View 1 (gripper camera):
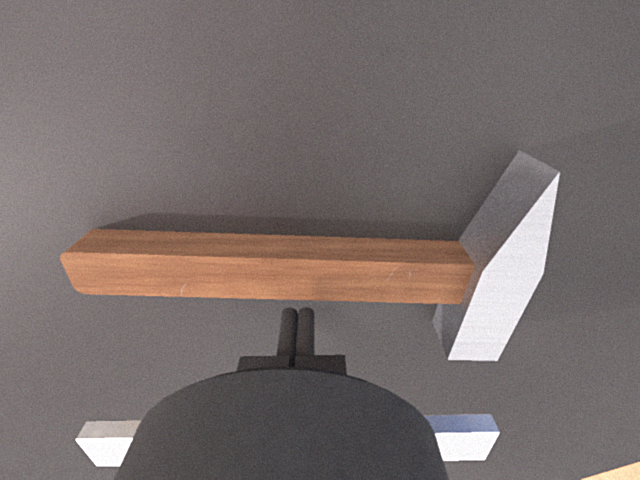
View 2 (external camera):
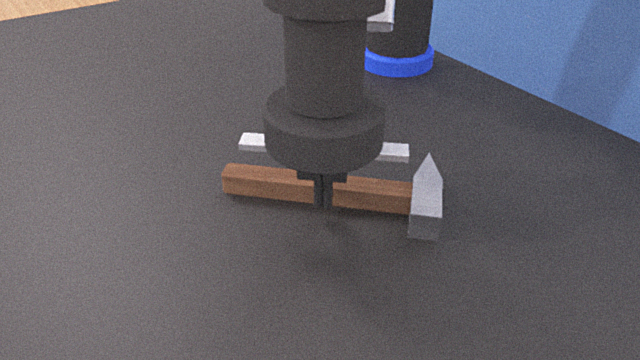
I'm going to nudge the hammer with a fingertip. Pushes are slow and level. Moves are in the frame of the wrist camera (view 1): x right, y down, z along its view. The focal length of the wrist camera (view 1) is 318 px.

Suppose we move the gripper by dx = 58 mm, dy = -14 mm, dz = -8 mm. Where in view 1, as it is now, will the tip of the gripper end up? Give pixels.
(435, 288)

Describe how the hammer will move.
It slides, and turns clockwise by about 15° (seen from above).

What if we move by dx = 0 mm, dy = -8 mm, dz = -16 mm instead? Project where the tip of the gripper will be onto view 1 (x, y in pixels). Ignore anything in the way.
(295, 305)

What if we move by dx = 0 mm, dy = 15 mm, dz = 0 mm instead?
(298, 350)

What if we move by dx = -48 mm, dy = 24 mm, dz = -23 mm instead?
(165, 397)
